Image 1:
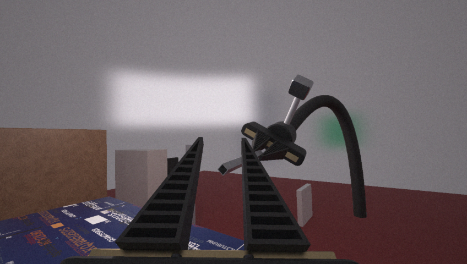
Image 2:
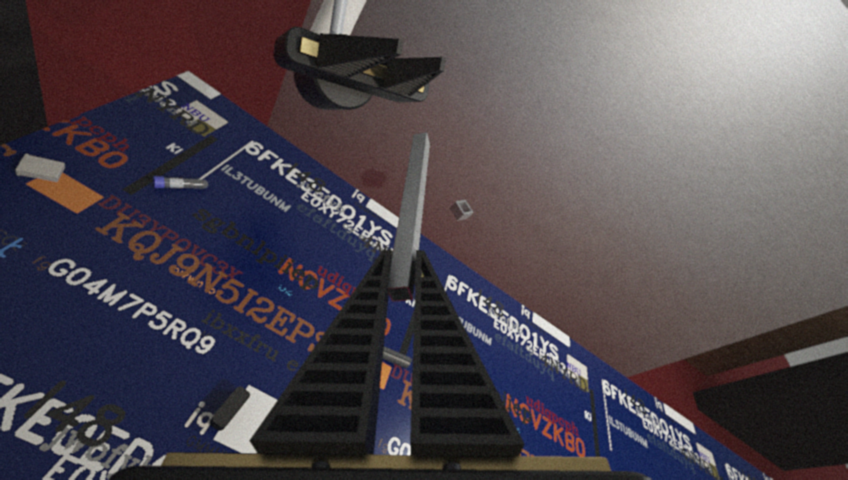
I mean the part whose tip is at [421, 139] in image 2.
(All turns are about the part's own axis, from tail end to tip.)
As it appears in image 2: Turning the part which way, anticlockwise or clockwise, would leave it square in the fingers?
clockwise
